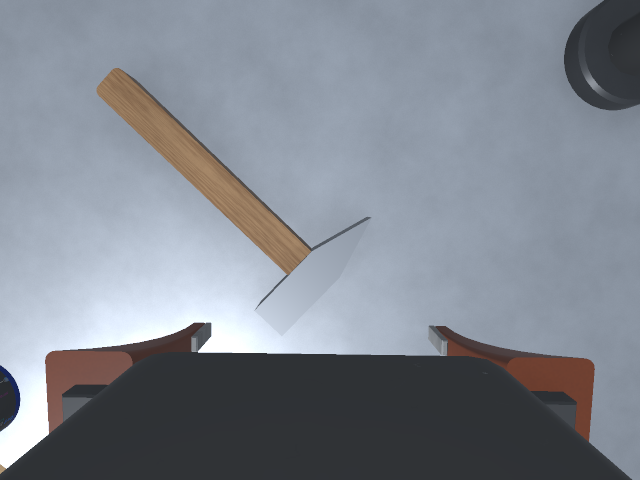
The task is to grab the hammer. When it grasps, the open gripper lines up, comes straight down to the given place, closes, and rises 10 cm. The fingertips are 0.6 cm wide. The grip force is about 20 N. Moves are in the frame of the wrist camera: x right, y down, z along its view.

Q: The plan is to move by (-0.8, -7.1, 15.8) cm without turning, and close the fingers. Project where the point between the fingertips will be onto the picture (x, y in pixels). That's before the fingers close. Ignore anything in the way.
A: (310, 202)

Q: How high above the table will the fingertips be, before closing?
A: 0.9 cm

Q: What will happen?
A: A finger hits the hammer on the way in.

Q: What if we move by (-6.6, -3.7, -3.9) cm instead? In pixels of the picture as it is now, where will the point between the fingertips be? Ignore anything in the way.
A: (108, 245)

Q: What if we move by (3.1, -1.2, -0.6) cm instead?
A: (395, 306)

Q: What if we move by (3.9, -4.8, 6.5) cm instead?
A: (384, 223)

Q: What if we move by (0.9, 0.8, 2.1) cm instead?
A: (338, 337)

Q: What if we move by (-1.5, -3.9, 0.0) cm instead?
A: (284, 237)

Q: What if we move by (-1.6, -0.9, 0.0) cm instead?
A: (281, 308)

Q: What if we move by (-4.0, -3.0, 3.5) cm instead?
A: (241, 255)

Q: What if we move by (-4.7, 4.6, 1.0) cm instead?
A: (215, 426)
